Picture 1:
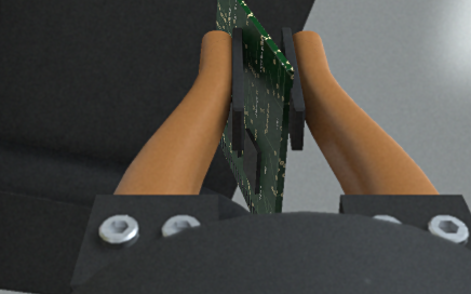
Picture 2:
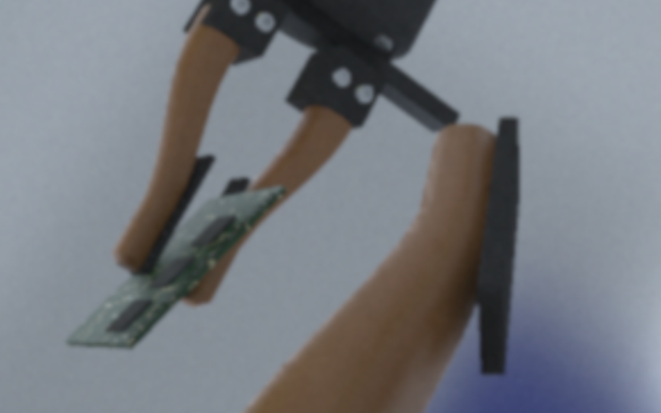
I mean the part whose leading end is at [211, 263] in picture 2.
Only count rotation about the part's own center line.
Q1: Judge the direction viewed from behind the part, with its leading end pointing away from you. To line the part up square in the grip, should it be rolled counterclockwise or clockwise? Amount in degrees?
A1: Clockwise, 16°

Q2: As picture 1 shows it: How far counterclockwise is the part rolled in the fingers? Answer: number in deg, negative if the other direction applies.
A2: 16

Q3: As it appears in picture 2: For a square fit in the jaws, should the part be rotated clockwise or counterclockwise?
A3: Counterclockwise

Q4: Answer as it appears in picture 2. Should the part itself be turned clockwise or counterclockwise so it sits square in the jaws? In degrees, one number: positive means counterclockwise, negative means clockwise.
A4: 16
